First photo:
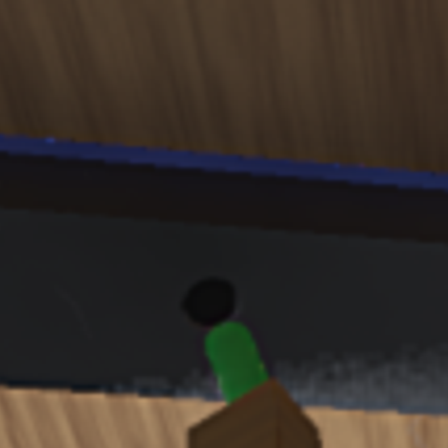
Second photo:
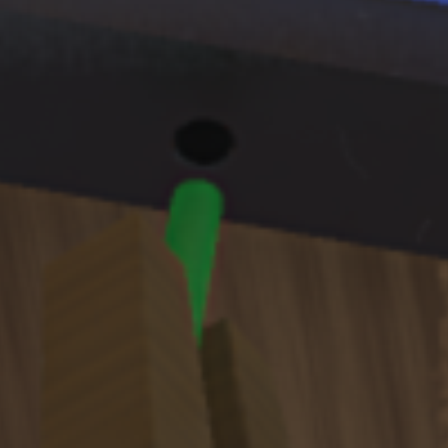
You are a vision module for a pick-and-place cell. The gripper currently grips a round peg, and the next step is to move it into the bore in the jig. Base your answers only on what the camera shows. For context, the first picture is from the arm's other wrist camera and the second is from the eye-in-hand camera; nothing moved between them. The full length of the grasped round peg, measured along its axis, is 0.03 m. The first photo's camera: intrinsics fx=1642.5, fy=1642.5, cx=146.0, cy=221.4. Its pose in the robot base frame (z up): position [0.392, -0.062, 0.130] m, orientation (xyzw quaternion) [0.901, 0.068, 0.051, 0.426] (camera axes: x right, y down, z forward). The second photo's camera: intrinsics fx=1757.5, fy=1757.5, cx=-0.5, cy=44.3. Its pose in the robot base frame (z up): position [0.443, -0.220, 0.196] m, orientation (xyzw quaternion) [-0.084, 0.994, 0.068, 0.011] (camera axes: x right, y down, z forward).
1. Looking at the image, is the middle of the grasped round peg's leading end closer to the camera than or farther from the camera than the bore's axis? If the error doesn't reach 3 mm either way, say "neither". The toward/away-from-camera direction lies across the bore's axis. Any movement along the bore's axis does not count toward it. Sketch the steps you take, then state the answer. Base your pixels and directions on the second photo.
The second photo: tip at (197, 202), bore at (203, 144)
The first photo: tip at (228, 341), bore at (211, 304)
Let g be the gap along the axis, d the offset away from the second photo's camera, and s the offset to the right in the second photo
s ≈ -0.5 mm
In the second photo it looks 5.2 mm out along the axis: 0.6 g + 0.8 d = 5.2
In the first photo it looks 3.9 mm out along the axis: 0.48 g - 0.85 d - 0.19 s = 3.9
Solving: g = 8.3 mm, d = 0.2 mm
Answer: neither

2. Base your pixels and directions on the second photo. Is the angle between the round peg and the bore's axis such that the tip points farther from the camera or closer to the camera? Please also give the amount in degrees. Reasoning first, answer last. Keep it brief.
If it were straight, the round peg would be seen about 38° from end-on
It's seen about 30° from end-on
Its back end leans 38 - 30 = 8° closer to the camera, so its tip points farther from the camera
Answer: 8° farther
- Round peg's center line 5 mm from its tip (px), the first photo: (240, 373)
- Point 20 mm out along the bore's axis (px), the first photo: (242, 408)
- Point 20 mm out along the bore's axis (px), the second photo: (202, 285)
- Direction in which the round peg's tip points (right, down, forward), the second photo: [0.20, -0.41, 0.89]
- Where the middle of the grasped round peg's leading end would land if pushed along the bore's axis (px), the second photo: (198, 147)
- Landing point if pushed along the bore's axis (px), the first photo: (215, 301)

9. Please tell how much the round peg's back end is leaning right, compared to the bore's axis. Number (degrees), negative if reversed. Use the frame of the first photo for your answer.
3
